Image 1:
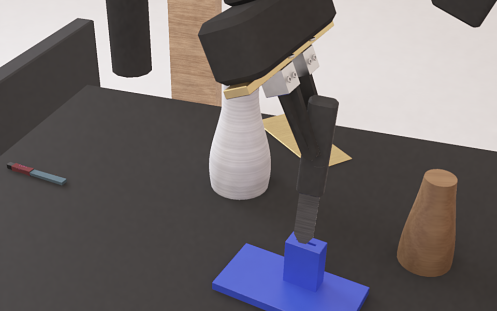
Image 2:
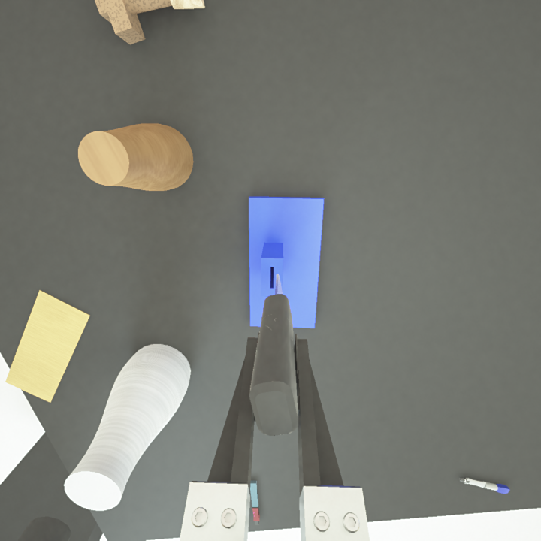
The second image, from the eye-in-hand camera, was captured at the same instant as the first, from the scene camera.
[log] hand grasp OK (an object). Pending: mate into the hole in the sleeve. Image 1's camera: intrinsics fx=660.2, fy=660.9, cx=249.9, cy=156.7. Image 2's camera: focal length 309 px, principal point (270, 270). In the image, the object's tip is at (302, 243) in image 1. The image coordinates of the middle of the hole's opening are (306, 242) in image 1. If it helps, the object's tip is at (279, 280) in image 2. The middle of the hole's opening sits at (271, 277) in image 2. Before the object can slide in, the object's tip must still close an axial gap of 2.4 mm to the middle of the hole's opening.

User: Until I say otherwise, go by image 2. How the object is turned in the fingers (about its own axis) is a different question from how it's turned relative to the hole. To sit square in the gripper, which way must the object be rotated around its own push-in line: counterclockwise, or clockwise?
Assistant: It must be rotated clockwise, by 12 degrees.

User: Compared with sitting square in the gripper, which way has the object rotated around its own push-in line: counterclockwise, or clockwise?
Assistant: It has rotated counterclockwise, by 12 degrees.

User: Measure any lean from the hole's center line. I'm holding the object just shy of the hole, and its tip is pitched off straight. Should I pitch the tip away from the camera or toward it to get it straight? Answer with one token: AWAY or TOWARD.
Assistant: TOWARD

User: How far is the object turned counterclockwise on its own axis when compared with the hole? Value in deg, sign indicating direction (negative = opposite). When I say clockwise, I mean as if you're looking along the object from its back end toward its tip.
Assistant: 12

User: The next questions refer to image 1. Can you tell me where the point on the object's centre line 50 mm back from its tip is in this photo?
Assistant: (310, 191)

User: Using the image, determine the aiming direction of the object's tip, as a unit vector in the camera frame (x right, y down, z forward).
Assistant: [-0.08, 0.84, 0.53]

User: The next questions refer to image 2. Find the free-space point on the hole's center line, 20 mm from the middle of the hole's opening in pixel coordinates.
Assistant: (271, 289)

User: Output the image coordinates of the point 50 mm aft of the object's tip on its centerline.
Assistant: (278, 310)

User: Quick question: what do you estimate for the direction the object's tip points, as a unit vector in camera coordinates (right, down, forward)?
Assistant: [0.04, -0.30, 0.95]

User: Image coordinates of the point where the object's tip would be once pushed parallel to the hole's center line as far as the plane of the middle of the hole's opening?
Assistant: (279, 279)

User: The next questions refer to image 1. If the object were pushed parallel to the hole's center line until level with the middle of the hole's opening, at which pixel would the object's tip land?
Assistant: (302, 245)
